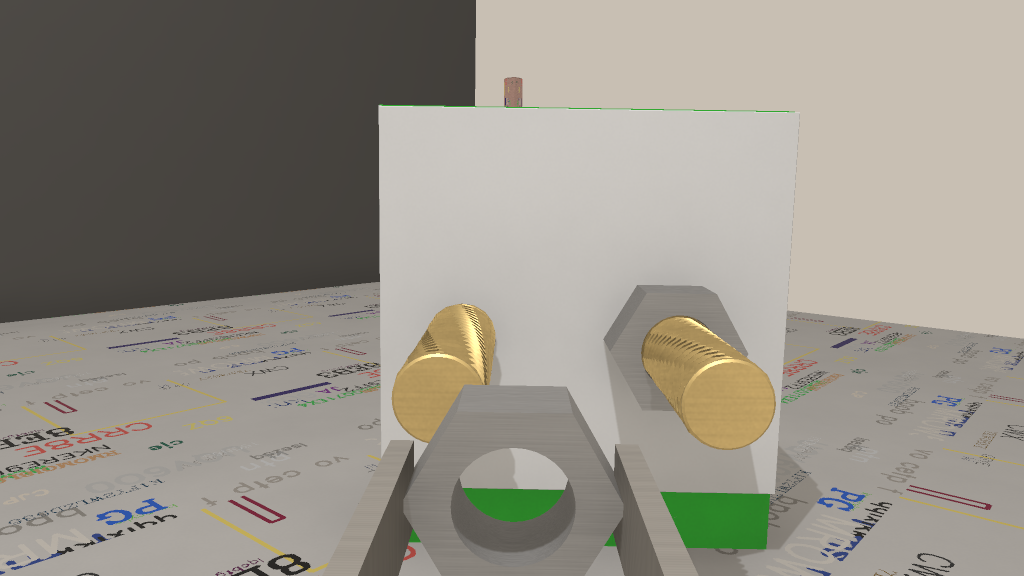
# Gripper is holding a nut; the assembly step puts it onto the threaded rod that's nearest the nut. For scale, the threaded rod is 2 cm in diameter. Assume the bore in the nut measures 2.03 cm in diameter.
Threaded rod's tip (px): (438, 400)
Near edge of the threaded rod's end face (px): (445, 357)
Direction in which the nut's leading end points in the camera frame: [0.01, -0.13, 0.99]
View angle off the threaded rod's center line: 17 degrees
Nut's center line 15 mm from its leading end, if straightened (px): (513, 503)
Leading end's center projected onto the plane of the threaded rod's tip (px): (514, 440)
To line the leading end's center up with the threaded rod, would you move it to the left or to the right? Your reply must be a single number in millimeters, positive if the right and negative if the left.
-16.8
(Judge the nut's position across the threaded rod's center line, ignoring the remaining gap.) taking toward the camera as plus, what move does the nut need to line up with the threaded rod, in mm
+5.6 mm
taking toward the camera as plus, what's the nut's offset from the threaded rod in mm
-5.6 mm
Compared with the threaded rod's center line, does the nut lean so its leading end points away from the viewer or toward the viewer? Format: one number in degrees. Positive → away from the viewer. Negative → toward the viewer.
0
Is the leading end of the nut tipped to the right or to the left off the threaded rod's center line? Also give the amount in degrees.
0 degrees
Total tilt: 0 degrees
